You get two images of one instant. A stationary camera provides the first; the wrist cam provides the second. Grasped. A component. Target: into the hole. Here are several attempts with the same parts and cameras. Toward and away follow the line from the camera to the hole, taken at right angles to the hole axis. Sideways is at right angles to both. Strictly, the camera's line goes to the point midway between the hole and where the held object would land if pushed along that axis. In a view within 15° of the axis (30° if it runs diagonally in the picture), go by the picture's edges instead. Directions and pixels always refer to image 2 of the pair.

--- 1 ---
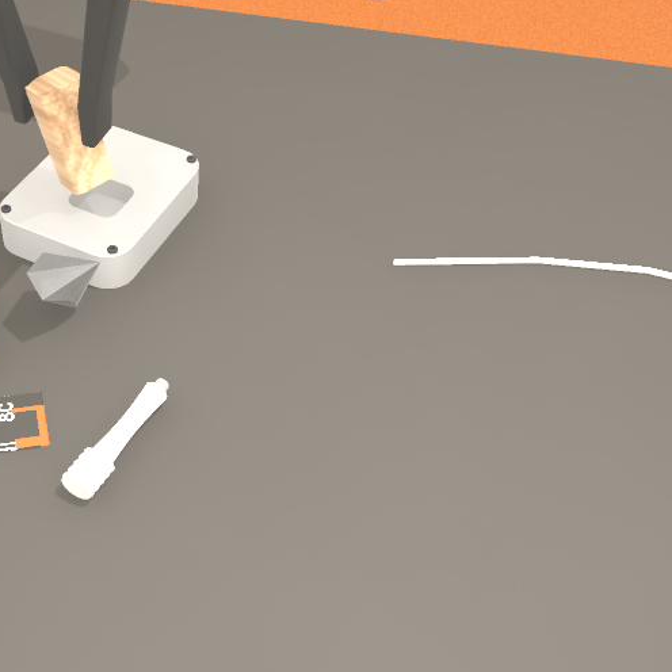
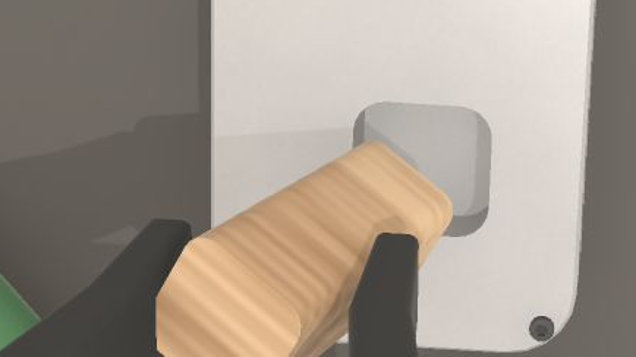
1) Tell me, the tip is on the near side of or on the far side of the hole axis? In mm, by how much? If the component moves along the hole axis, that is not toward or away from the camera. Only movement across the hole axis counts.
far side, 5 mm
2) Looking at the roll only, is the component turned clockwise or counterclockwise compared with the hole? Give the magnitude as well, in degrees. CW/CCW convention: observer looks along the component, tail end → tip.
clockwise, 29.6 deg
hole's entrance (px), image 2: (421, 170)

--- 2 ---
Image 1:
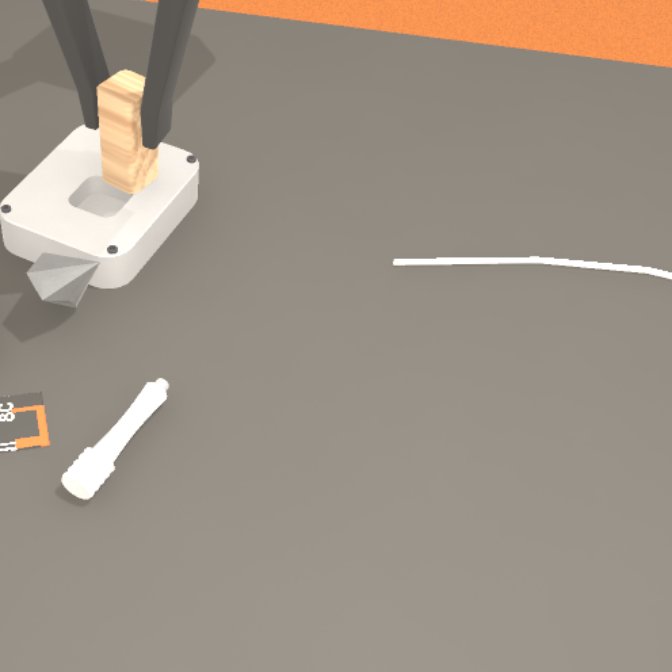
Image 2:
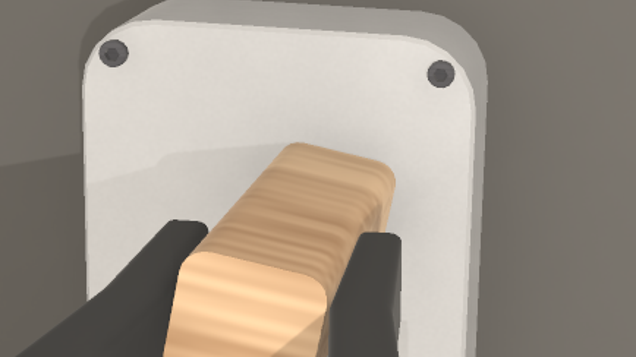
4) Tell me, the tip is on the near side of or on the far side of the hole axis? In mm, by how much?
near side, 17 mm
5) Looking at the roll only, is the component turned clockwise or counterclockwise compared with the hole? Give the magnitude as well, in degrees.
clockwise, 10.3 deg
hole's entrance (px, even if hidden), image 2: (301, 301)

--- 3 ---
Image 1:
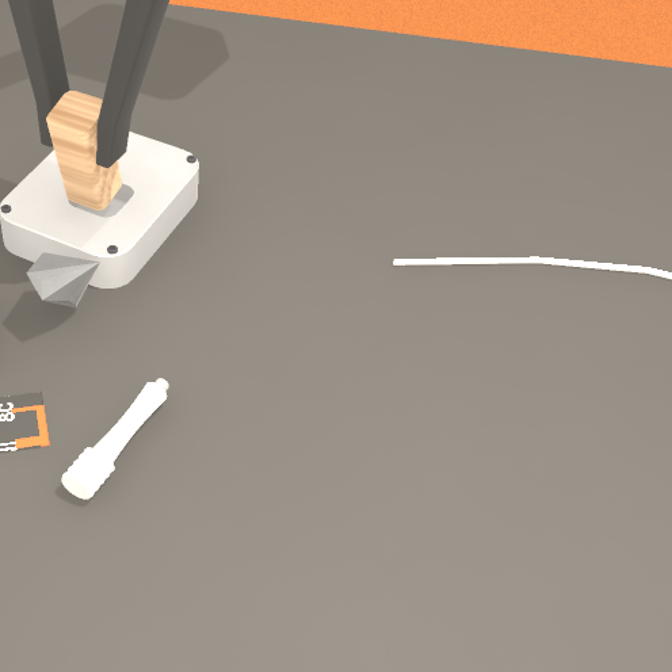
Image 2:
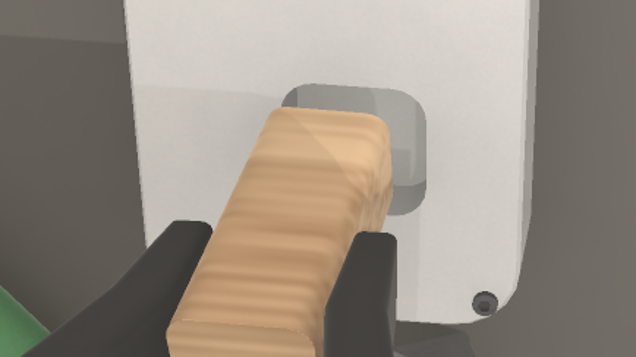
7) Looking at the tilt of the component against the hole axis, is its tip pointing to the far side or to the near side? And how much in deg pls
near side, 10.7 deg
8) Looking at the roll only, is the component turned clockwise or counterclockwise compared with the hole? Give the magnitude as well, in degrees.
0.0 deg
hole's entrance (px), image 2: (354, 151)

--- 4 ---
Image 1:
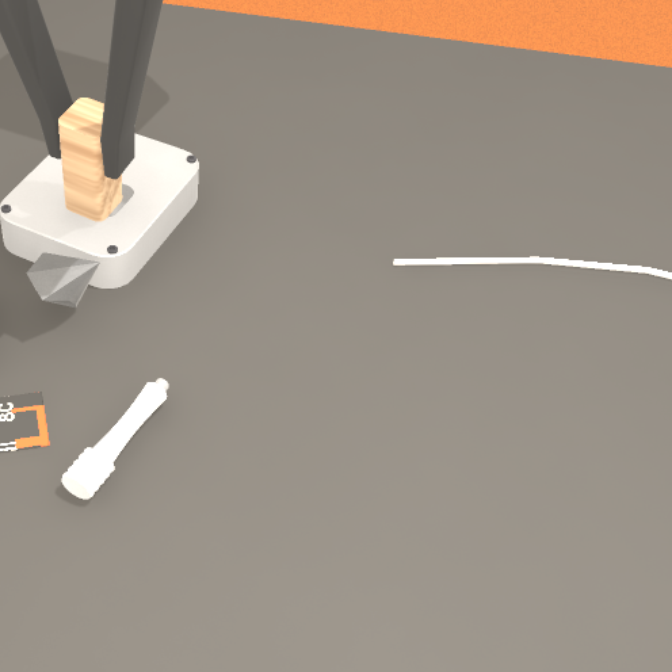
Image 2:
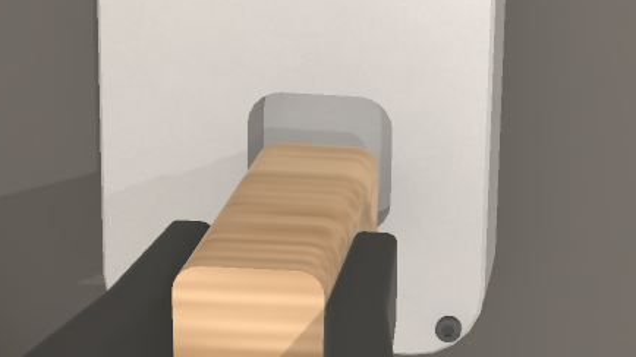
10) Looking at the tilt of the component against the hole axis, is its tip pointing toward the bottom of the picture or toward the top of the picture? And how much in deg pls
up, 3.3 deg
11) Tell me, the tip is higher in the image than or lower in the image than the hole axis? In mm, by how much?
lower, 6 mm
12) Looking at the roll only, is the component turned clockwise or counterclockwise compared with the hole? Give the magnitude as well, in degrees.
clockwise, 0.5 deg
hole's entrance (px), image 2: (319, 163)

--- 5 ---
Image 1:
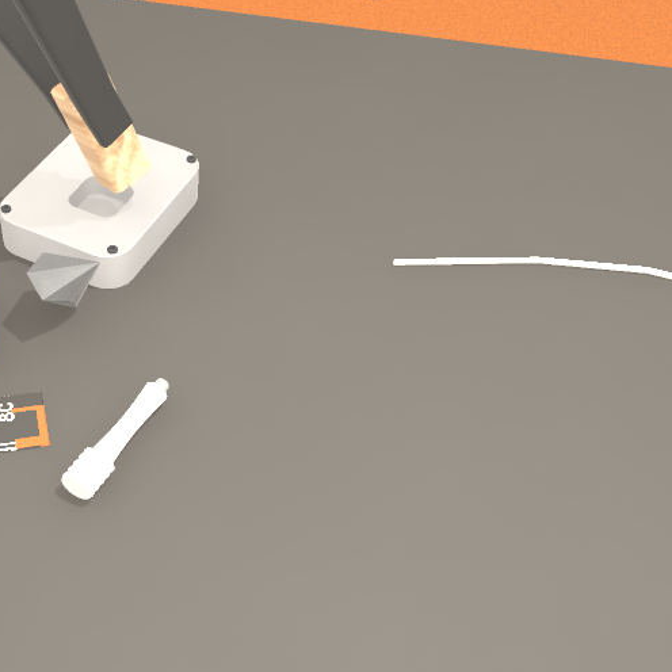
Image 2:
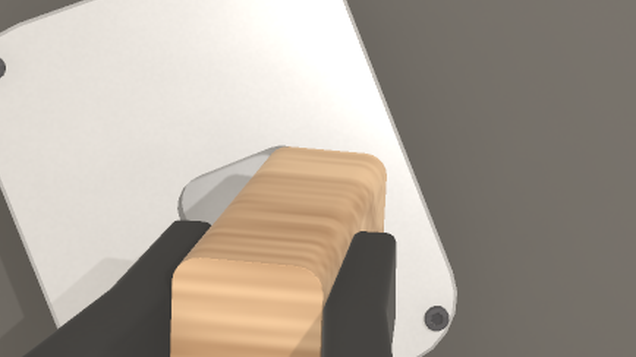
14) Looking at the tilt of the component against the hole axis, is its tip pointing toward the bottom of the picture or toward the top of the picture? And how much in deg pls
up, 15.6 deg
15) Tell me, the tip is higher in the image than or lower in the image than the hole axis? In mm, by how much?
higher, 4 mm
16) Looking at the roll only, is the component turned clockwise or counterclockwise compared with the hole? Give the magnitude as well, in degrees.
clockwise, 25.0 deg
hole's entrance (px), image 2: (259, 224)
